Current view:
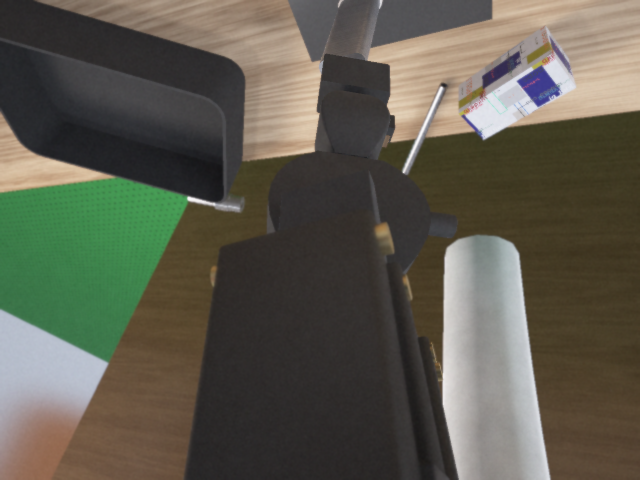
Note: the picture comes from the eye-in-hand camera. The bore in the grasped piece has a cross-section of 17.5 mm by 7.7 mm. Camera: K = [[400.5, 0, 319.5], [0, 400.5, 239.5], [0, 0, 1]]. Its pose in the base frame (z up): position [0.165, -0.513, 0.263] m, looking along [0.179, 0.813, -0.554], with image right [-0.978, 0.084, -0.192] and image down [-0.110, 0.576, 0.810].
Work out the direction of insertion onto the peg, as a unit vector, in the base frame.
[0.00, 0.00, -1.00]

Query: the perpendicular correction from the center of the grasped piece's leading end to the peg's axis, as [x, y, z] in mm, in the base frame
[5.1, 1.1, 0.0]

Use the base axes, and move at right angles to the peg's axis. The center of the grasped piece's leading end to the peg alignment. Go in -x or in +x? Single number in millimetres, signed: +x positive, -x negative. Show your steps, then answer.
Move right ≈ -4.7 mm, along [-0.96, 0.26, 0.00]
Move away from the camera ≈ 2.4 mm, along [0.26, 0.96, 0.00]
x: -4.7 × -0.96 + 2.4 × 0.26 = 5.1 mm
Answer: 5.1

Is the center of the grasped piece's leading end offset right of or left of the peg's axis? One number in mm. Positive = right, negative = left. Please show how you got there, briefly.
Leading end at (353, 74), peg at (342, 66)
Gap along the axis ≈ 6.7 mm
Pushed straight on, it lands at (356, 63)
Its miss has a component of 13.3 px right
Scale that way ≈ 2.86 px/mm
Offset = 13.3 / 2.86 = 4.7 mm
Answer: 4.7

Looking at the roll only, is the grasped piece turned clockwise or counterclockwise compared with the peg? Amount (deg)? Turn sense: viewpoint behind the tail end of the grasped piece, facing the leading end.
Clockwise, 28°

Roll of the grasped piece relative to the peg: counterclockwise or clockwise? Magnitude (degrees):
Clockwise, 28°

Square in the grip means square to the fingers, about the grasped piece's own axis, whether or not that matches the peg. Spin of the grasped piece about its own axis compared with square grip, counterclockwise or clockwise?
Clockwise

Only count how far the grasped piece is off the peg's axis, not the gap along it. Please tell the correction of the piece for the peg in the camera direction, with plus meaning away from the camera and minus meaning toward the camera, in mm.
+2.4 mm

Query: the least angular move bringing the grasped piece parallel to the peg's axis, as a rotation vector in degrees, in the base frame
[1, 6, 0]

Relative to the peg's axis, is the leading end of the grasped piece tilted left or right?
Left

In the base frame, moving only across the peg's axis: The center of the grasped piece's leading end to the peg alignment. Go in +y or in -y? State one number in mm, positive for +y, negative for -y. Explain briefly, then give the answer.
Move right ≈ -4.7 mm, along [-0.96, 0.26, 0.00]
Move away from the camera ≈ 2.4 mm, along [0.26, 0.96, 0.00]
y: -4.7 × 0.26 + 2.4 × 0.96 = 1.1 mm
Answer: 1.1
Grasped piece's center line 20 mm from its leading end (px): (351, 113)
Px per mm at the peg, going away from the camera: 2.6
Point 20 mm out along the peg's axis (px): (332, 101)
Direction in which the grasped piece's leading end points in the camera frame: [0.08, -0.83, 0.56]
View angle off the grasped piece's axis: 33°
